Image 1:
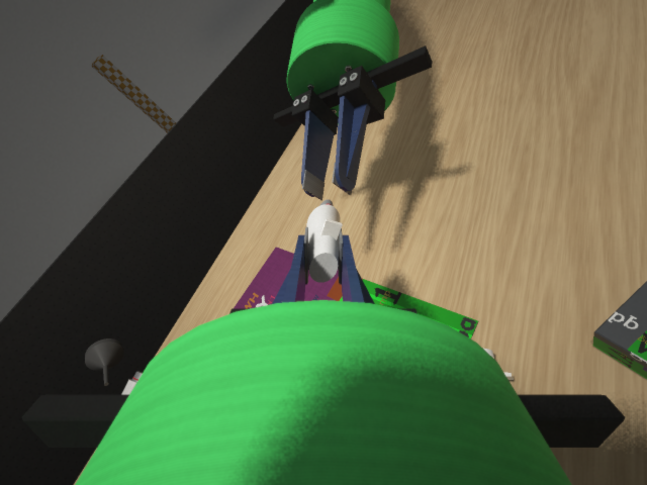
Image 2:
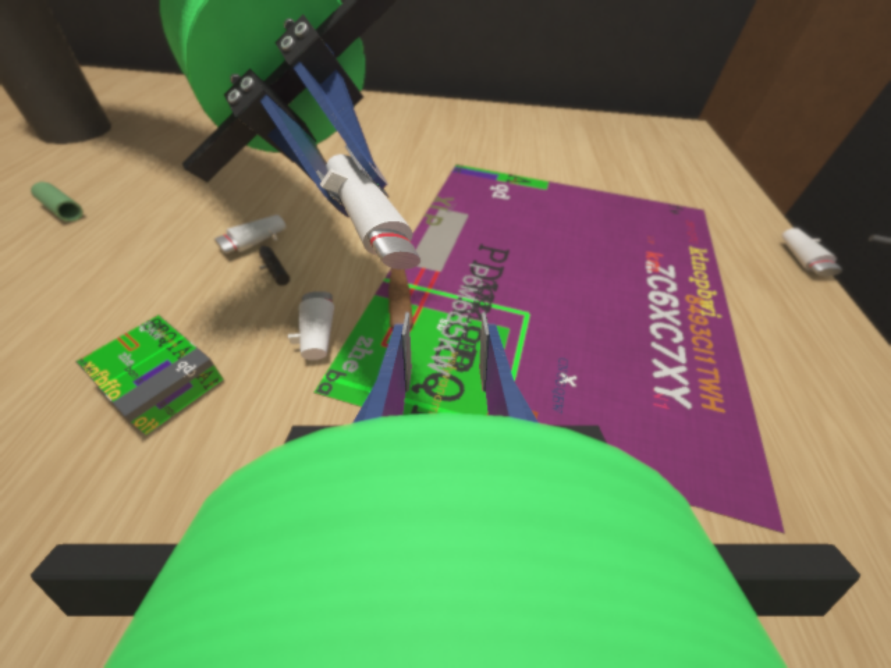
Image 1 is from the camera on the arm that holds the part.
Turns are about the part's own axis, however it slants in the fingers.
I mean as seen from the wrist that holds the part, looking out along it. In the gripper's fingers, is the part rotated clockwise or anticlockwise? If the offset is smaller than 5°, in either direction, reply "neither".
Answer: Clockwise
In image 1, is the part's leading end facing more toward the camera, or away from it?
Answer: Away
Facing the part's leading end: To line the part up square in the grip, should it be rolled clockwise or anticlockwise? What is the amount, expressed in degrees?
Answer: Clockwise, 17°
